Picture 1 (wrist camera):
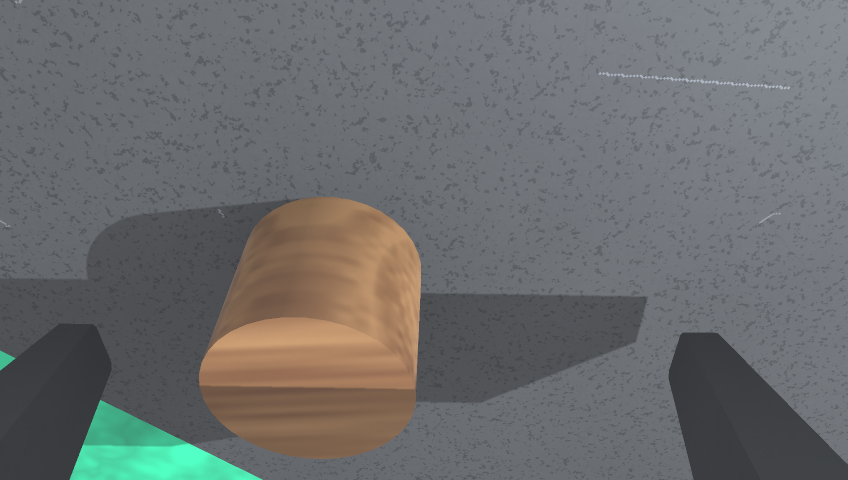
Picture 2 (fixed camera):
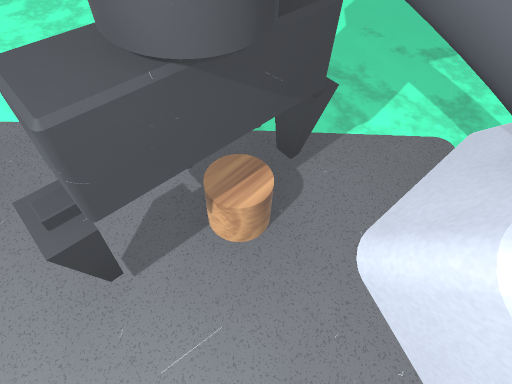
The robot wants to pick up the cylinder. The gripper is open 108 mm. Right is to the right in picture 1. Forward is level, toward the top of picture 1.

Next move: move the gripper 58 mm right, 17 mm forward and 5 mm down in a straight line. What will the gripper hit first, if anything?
The cylinder
